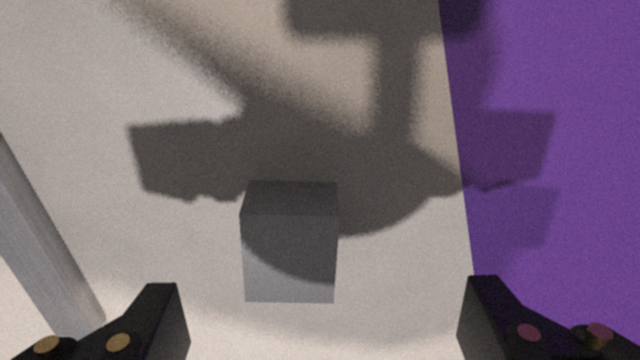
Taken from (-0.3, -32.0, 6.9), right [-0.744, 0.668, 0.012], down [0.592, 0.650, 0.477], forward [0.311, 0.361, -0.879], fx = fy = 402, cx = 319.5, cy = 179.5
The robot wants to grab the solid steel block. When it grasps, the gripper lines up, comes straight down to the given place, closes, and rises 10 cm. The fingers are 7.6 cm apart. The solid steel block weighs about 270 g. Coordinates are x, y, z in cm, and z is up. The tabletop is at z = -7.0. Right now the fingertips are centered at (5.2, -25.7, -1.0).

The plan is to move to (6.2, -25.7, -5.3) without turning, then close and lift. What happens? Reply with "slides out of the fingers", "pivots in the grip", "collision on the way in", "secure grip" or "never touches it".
secure grip
